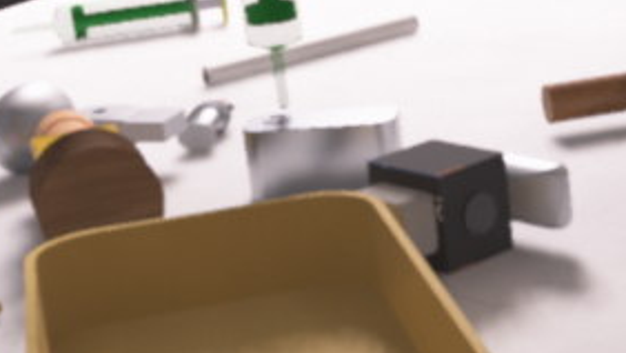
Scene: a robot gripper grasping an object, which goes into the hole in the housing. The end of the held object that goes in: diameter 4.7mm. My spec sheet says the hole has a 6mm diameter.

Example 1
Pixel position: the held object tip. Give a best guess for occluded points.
(284, 107)
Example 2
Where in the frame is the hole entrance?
(277, 116)
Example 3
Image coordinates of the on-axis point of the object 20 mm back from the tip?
(276, 49)
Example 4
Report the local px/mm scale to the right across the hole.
3.0
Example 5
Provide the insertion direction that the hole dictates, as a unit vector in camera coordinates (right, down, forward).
[0.09, 0.96, 0.28]
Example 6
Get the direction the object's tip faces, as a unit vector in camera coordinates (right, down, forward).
[0.11, 0.96, 0.25]
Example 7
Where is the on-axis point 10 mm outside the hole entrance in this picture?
(273, 88)
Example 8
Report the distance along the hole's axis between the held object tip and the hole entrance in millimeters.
2.5 mm
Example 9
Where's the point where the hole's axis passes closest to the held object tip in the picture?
(276, 109)
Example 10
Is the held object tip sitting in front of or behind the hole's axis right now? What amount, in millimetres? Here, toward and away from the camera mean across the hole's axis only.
Hard to tell from this view: somewhere between 8.0 mm in front and 6.0 mm behind. A closer look or another angle would help.
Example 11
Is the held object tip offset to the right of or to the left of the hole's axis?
right
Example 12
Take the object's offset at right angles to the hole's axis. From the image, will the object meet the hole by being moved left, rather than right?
Yes
